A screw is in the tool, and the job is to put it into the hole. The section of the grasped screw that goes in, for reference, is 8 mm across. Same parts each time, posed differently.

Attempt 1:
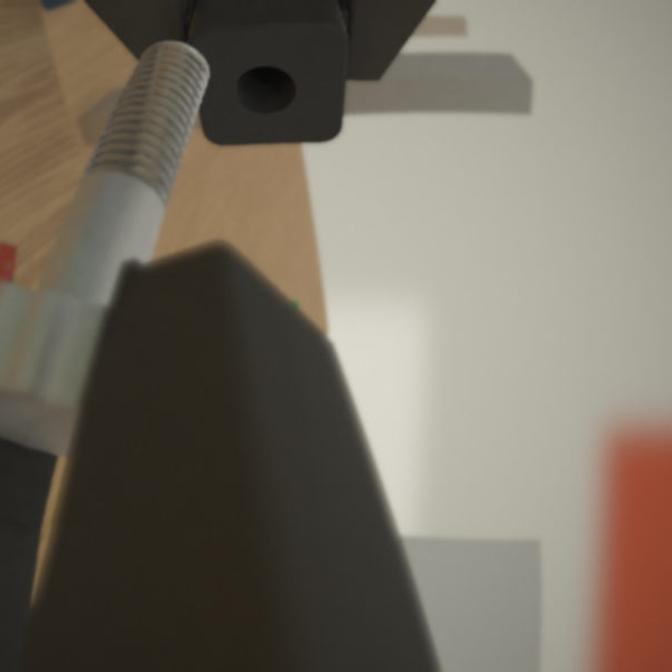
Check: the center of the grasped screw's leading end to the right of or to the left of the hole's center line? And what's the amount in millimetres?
11.5 mm left
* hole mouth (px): (265, 90)
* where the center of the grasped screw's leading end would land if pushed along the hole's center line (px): (189, 2)

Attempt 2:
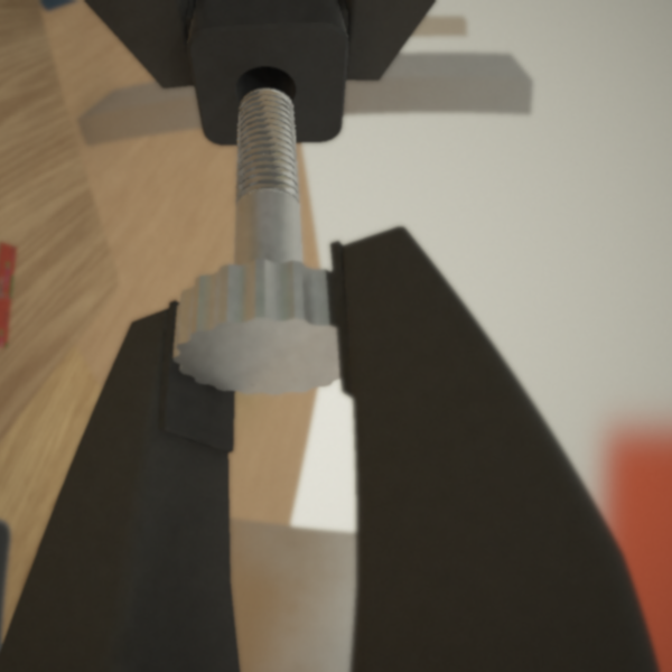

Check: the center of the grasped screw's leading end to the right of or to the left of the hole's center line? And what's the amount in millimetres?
0.0 mm
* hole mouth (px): (265, 90)
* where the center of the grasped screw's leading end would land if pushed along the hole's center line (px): (265, 90)

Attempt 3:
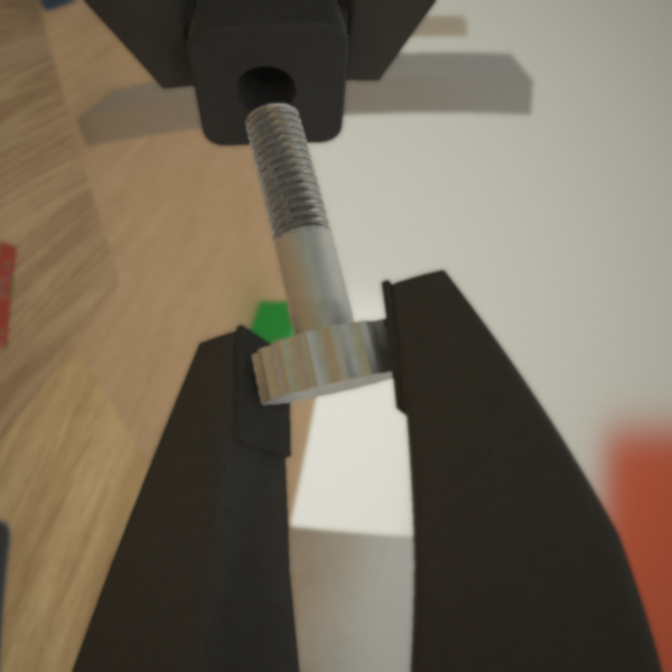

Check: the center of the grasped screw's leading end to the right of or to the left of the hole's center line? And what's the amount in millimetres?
0.8 mm right
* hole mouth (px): (265, 90)
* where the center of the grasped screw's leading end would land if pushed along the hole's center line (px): (270, 97)

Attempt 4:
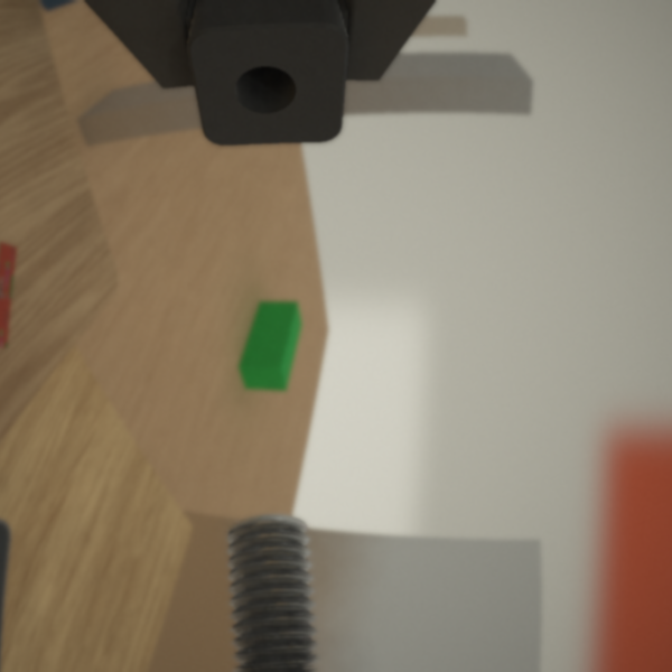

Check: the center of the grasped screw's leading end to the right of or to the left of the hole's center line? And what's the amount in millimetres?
0.2 mm left
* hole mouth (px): (265, 90)
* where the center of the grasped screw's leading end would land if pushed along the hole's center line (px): (264, 104)

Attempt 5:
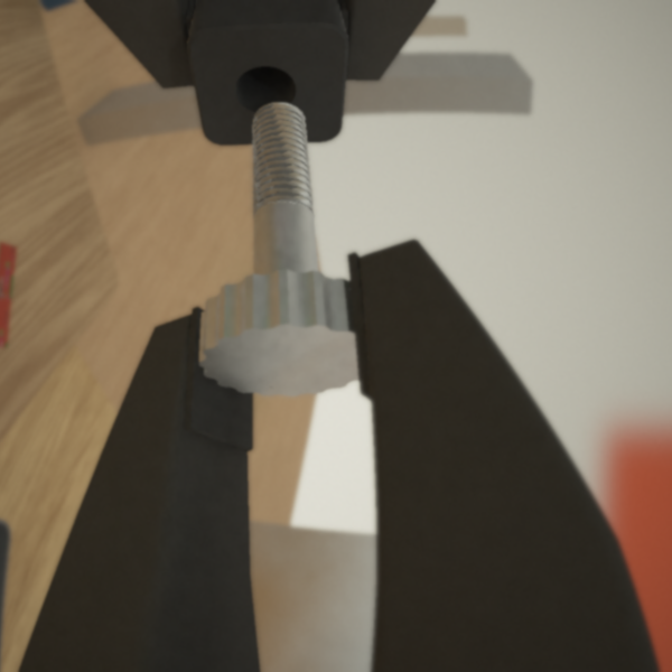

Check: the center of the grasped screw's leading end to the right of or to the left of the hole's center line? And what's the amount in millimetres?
1.8 mm right
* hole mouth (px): (265, 90)
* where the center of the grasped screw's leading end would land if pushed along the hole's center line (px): (278, 106)
